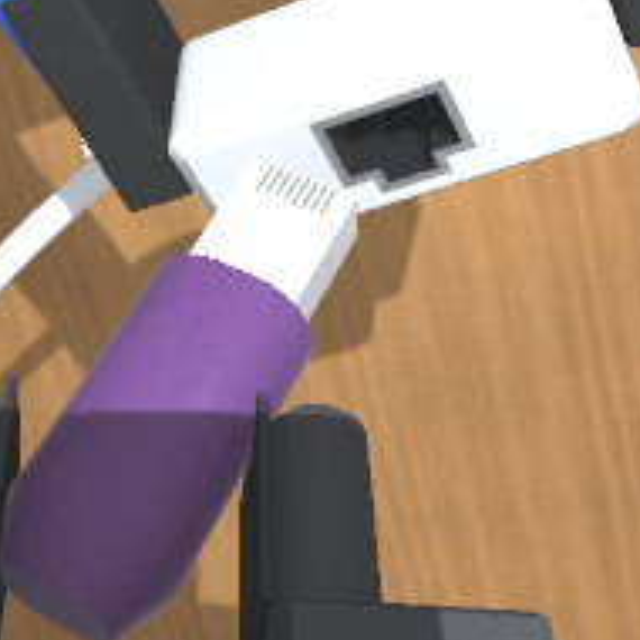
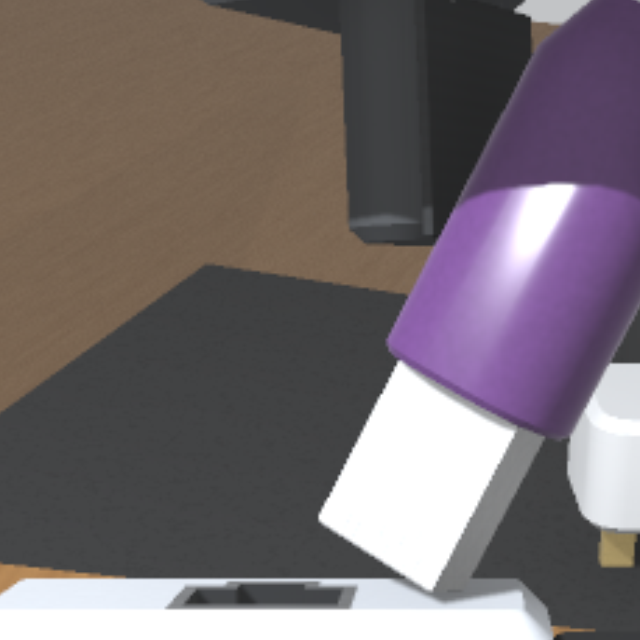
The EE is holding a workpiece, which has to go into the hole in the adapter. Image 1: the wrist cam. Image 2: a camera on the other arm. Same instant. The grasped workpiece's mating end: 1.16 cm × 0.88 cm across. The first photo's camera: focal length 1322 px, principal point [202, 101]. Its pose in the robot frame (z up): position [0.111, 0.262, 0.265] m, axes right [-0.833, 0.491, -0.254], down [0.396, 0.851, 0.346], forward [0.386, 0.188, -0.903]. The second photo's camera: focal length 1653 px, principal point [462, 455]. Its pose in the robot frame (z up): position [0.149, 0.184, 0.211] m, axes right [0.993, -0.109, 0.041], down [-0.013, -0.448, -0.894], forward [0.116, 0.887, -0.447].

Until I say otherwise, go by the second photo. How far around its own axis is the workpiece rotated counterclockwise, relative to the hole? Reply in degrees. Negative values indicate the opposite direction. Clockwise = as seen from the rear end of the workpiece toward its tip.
-25
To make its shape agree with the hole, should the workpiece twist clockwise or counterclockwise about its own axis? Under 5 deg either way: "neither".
Counterclockwise
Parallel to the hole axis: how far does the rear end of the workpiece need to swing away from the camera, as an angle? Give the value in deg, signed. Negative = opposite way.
5
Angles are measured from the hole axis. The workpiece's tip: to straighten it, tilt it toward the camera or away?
Toward, by 5°.
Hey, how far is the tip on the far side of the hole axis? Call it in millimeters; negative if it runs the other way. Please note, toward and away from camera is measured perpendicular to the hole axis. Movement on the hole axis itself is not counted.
0.6
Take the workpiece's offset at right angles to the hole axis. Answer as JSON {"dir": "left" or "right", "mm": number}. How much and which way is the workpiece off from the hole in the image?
{"dir": "right", "mm": 10.1}
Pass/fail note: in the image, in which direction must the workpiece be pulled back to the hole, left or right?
Left
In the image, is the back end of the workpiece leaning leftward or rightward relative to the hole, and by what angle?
Rightward, 27°
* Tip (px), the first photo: [306, 194]
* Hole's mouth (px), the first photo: [392, 135]
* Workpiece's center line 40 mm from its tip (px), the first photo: [100, 527]
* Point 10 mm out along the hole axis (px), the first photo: [397, 203]
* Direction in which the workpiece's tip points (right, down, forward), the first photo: [0.48, -0.67, 0.56]
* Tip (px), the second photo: [390, 557]
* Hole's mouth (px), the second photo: [264, 597]
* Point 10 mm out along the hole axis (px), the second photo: [263, 474]
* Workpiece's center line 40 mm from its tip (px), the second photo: [622, 112]
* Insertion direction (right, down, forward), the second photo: [0.00, 0.99, 0.11]
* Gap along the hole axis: 3.0 mm
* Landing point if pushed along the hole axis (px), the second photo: [390, 593]
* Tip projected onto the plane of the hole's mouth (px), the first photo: [306, 174]
